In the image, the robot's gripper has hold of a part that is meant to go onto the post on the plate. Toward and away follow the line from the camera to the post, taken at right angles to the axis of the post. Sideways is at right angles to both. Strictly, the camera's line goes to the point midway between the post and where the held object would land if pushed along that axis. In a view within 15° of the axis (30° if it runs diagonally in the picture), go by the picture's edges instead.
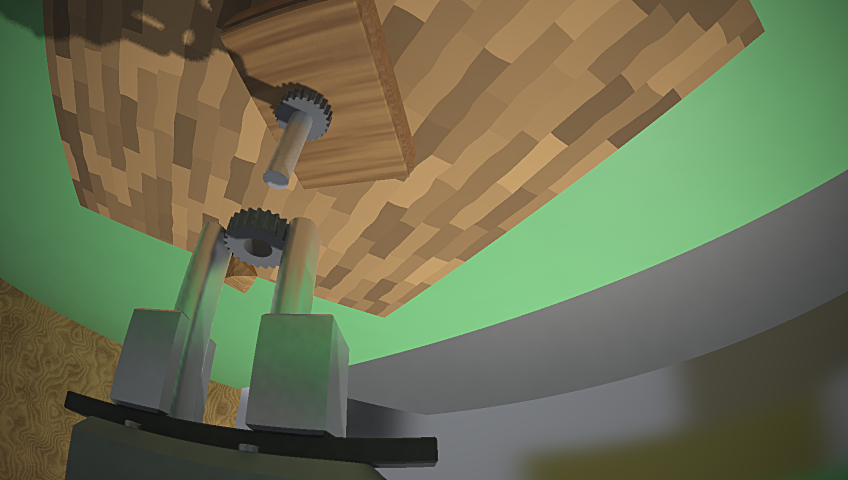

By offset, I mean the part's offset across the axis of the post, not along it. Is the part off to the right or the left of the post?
It's off to the right.

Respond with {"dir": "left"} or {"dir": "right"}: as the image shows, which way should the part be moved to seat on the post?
{"dir": "left"}

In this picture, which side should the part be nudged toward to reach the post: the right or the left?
It should be nudged toward the left.

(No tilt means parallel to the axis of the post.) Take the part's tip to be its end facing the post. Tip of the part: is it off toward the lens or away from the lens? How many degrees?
Away from the lens, 5°

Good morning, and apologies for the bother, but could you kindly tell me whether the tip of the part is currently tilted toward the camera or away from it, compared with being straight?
Away

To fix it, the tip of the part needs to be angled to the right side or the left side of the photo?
It needs to be angled to the right side.

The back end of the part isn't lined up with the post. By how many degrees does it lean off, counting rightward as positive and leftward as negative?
+3°

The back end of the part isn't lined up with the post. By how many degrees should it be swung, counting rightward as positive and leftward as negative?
-3°

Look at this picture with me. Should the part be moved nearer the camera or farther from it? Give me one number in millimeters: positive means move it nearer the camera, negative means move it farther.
+4.9 mm

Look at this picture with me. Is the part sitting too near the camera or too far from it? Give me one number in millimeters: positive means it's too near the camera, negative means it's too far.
-4.9 mm

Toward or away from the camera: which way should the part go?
Toward the camera
